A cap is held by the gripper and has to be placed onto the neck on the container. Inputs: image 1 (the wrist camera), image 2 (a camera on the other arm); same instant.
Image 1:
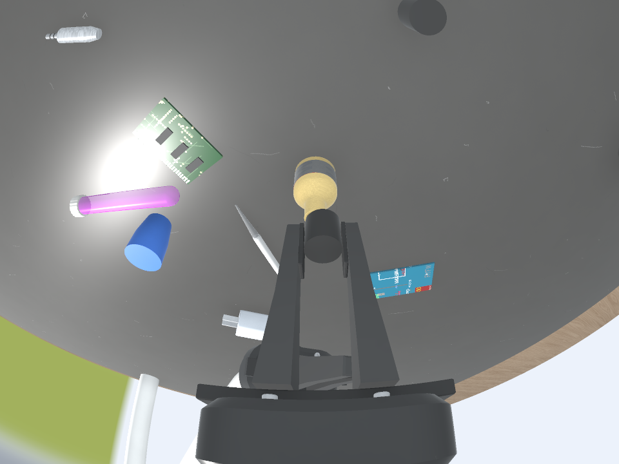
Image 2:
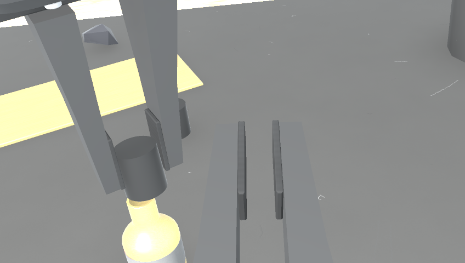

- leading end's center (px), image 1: (322, 222)
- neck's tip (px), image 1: (315, 218)
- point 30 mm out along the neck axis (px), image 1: (315, 262)
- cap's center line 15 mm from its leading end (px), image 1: (322, 241)
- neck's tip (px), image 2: (140, 198)
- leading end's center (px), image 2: (146, 188)
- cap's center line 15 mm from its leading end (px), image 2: (137, 159)
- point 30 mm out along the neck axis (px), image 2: (124, 141)
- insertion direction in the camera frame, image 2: [0.12, 0.83, 0.55]
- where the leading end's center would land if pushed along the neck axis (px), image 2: (148, 194)
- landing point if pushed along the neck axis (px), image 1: (322, 218)
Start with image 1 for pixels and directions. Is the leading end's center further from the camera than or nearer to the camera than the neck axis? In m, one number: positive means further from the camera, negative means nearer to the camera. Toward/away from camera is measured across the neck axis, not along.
0.000
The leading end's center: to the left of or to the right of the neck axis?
right
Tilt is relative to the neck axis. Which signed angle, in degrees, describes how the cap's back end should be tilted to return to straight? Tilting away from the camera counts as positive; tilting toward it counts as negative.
+5.3°
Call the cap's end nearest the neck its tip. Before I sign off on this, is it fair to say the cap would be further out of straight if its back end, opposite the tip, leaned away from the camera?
No
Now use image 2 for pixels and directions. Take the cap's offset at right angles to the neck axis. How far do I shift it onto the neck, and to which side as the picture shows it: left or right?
4 mm to the left
